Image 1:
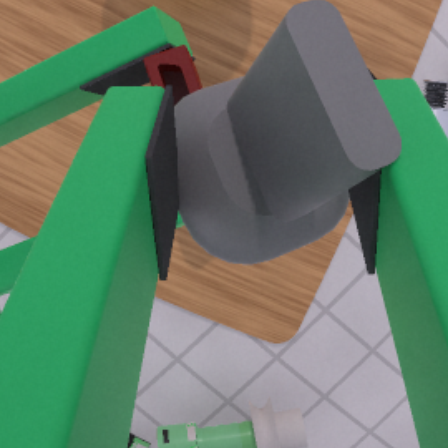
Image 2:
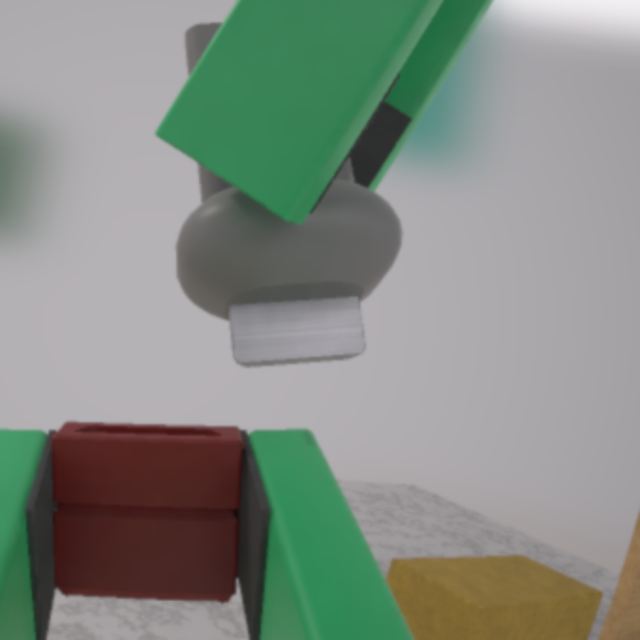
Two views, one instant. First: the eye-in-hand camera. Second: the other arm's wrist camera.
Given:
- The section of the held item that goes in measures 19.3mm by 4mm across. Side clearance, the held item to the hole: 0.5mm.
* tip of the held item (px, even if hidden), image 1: [234, 186]
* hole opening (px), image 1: [181, 104]
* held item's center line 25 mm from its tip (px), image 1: [271, 152]
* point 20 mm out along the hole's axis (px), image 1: [169, 88]
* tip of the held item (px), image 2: [299, 360]
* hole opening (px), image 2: [148, 430]
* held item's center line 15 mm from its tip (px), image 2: [287, 262]
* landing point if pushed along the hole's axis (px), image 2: [296, 426]
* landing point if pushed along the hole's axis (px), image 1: [236, 188]
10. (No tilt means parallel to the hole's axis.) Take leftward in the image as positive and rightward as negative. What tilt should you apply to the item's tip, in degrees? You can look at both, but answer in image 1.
-16°
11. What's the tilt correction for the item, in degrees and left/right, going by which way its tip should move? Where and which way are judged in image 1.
16° right
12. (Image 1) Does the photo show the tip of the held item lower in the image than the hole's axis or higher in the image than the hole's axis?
lower
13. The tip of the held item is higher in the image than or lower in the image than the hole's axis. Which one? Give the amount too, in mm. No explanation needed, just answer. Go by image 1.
18 mm lower
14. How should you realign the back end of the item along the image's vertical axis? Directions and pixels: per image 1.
Tilt it down
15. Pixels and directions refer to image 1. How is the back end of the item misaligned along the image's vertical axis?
Tilted up
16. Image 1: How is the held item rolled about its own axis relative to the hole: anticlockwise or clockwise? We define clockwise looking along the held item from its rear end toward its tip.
anticlockwise
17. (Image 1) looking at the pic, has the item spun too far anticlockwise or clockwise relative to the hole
anticlockwise
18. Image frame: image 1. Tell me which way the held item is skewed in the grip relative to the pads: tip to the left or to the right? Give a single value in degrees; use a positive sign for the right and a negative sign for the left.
-17
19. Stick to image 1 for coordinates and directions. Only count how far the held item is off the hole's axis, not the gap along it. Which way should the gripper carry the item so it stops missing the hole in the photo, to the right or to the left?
It should carry it to the left.
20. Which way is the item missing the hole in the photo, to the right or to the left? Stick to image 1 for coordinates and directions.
It's missing it to the right.
